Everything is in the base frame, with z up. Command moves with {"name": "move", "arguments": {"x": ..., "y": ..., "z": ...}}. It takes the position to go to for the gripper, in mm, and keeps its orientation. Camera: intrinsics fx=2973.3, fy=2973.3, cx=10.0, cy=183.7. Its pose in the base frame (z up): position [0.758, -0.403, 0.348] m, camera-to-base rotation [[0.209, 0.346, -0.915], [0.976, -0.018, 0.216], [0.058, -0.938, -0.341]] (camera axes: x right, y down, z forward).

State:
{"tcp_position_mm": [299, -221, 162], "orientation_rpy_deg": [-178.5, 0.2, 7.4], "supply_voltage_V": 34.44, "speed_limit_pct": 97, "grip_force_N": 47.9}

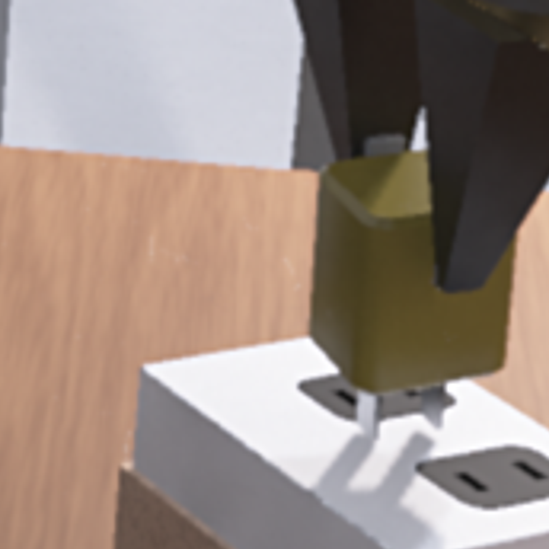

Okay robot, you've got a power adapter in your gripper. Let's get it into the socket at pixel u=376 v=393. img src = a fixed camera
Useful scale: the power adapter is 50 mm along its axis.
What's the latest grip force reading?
47.9 N

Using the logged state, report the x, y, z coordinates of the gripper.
[299, -221, 162]
